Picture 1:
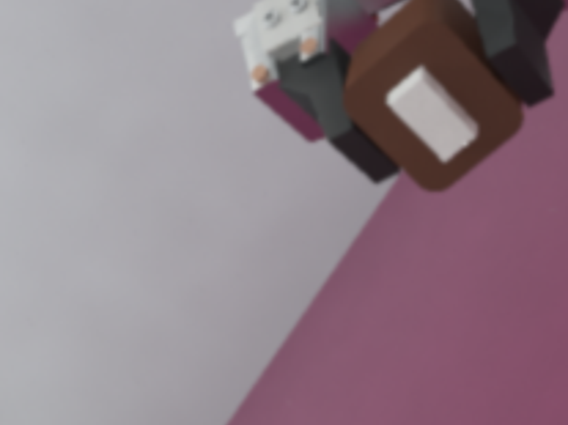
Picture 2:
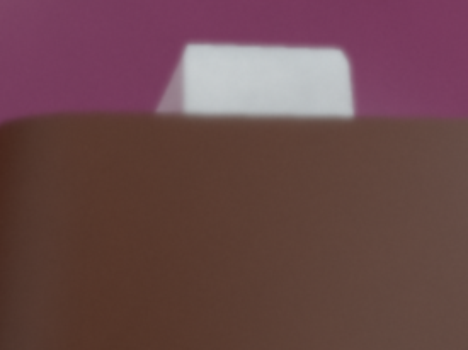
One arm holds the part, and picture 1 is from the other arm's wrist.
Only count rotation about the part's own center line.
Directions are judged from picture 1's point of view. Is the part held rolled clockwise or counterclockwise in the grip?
counterclockwise
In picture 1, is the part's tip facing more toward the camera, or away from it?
toward
